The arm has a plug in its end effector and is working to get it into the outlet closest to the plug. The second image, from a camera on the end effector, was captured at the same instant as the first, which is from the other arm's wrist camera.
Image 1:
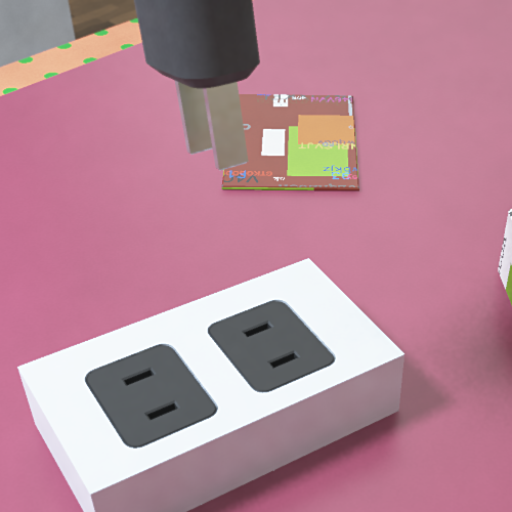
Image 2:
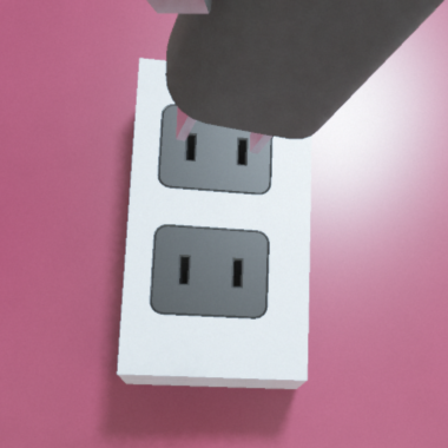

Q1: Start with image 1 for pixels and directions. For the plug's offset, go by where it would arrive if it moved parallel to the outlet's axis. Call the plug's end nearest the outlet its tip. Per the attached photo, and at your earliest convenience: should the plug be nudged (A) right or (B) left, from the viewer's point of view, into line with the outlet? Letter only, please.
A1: A
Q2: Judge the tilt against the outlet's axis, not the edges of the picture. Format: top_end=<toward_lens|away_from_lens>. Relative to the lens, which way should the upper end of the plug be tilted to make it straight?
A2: top_end=toward_lens
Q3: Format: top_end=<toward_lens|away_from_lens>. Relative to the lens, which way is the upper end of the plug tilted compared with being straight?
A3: top_end=away_from_lens
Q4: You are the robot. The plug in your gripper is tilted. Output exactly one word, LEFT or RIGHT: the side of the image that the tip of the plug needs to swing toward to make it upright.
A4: LEFT
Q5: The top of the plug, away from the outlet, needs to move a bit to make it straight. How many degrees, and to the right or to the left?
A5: 4.7° to the right
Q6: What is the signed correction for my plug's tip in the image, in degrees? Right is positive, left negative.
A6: -4.7°
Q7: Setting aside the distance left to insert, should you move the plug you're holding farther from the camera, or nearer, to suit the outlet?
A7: Farther
